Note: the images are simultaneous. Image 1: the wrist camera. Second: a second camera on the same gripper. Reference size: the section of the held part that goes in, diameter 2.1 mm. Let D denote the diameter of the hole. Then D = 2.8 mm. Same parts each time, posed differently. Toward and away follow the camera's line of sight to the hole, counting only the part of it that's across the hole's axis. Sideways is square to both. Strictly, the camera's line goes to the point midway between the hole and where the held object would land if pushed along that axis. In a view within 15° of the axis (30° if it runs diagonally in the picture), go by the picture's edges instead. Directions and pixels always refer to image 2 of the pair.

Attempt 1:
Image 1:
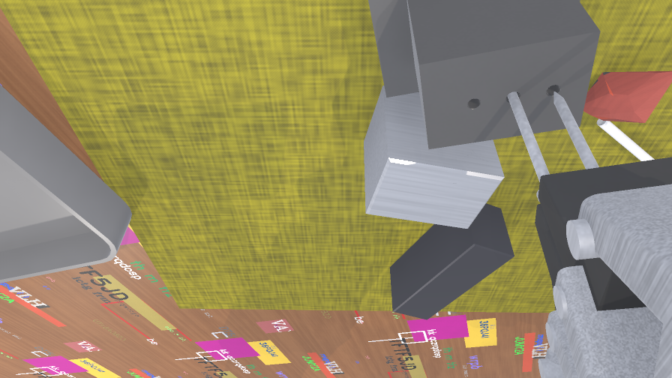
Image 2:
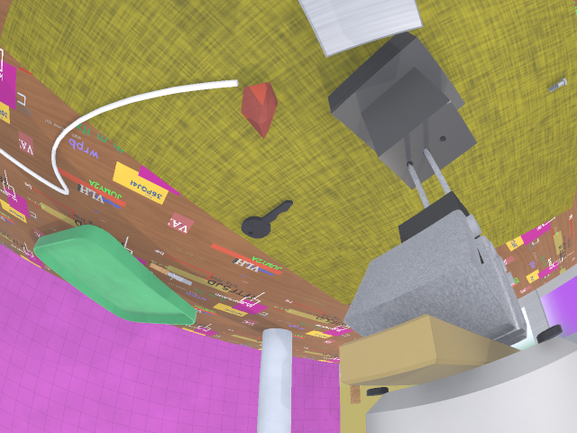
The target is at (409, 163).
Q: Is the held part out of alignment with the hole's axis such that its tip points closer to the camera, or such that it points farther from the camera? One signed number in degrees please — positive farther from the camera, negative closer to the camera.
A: 0
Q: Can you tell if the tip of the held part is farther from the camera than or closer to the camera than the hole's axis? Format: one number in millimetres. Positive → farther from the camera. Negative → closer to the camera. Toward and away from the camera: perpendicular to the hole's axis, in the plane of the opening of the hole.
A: -0.2
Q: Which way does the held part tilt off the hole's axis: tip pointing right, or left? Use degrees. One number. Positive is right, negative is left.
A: 0

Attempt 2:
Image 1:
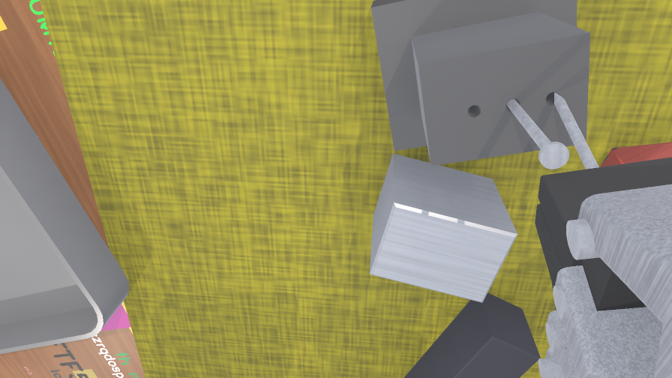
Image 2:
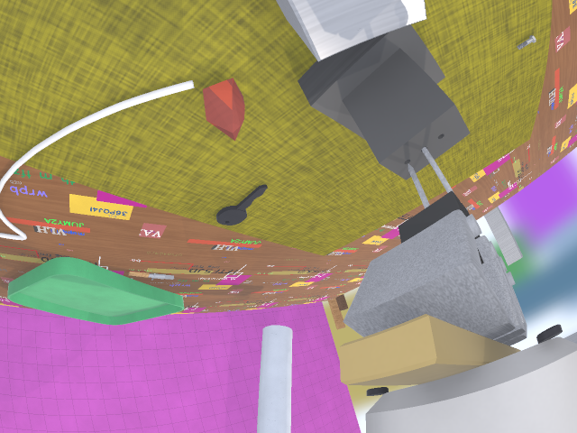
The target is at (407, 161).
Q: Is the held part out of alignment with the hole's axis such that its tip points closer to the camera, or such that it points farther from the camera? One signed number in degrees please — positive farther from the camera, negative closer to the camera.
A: 21
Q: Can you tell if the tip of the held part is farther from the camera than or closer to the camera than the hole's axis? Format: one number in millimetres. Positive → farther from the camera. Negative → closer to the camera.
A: 1.3
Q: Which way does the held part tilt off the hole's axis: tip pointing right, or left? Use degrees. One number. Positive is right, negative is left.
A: 4

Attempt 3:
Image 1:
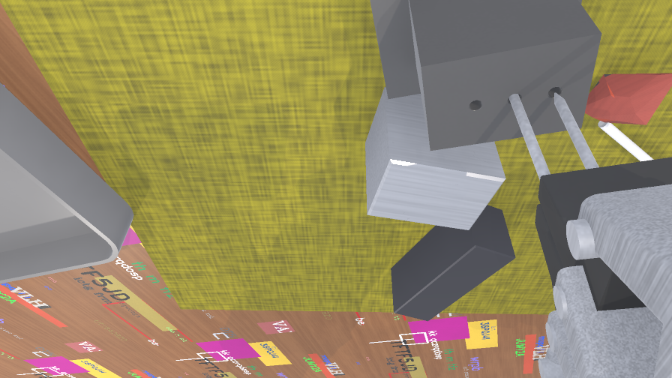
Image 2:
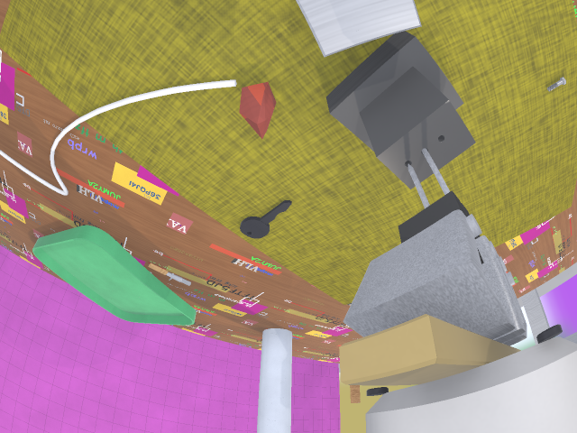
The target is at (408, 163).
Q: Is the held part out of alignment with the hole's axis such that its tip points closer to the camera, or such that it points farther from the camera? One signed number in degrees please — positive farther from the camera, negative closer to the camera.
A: 0
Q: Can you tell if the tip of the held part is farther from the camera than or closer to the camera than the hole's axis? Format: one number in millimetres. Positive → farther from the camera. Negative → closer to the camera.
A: 0.0
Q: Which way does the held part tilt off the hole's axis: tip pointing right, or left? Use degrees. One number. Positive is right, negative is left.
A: 0

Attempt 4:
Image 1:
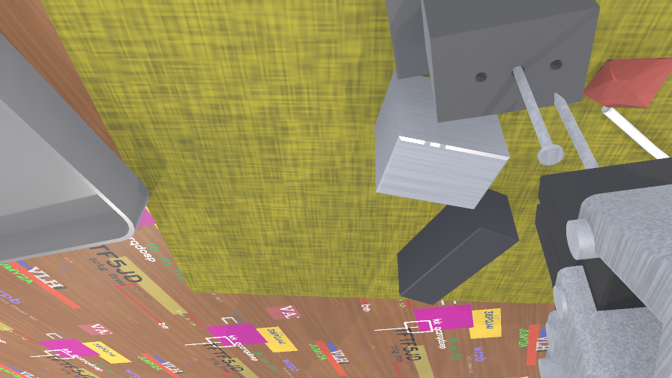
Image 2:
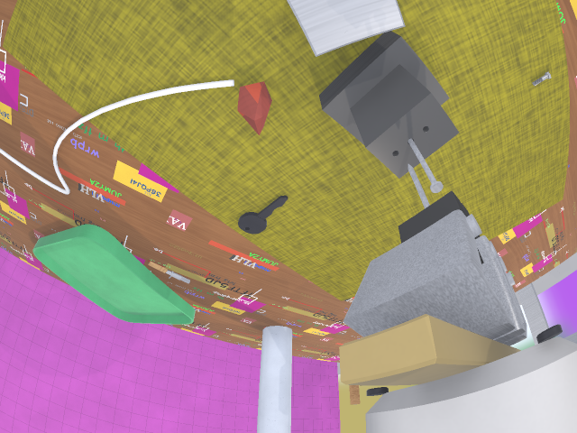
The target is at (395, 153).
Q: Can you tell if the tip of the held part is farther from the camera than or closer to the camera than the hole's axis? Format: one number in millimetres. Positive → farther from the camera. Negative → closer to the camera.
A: -0.6
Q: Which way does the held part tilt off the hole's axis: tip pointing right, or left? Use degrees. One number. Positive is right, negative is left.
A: 1

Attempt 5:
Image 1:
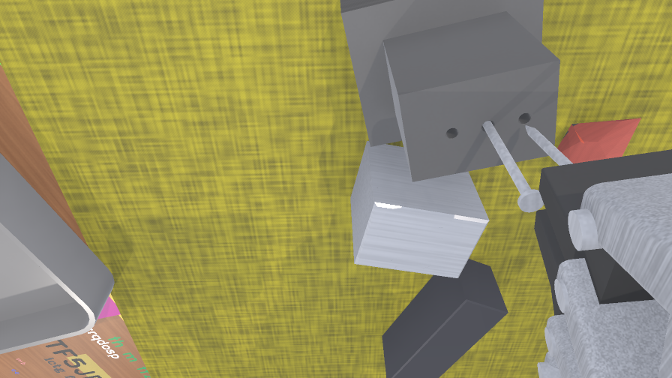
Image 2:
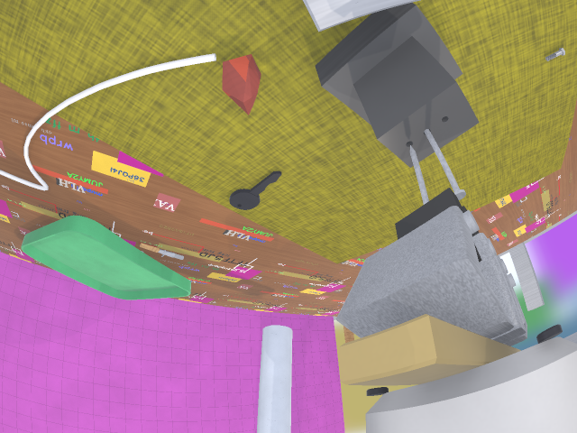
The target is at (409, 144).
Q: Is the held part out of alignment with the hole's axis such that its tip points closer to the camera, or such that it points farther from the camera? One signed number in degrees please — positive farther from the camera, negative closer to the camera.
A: -2
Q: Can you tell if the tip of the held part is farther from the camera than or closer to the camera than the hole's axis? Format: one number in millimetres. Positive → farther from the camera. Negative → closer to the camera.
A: -0.9
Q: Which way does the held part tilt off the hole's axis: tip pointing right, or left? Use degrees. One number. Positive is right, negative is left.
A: 7

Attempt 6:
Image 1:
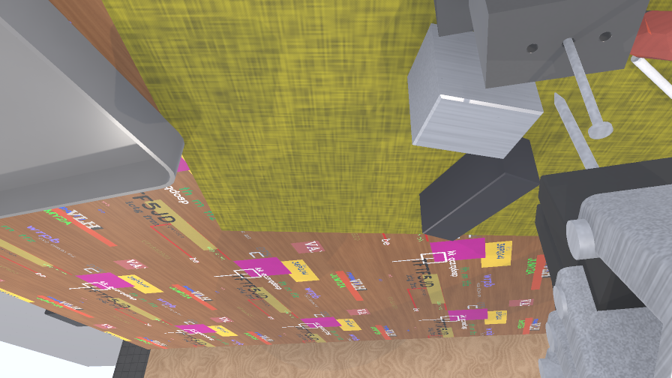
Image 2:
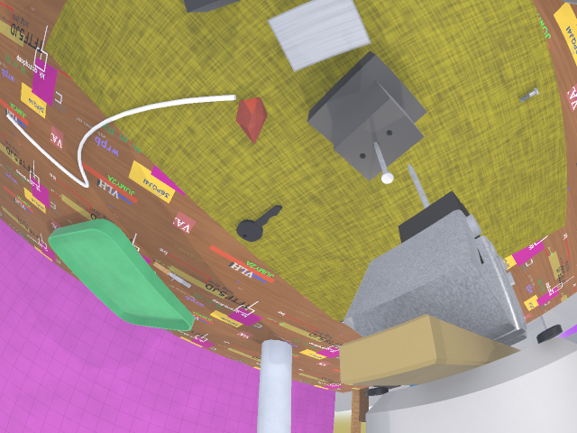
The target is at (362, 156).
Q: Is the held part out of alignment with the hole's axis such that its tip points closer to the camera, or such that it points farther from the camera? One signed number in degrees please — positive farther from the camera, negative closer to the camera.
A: -9
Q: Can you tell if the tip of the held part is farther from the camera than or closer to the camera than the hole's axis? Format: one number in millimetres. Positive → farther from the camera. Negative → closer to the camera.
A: -1.2
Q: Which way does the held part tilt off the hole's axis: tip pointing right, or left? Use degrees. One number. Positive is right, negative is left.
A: -1
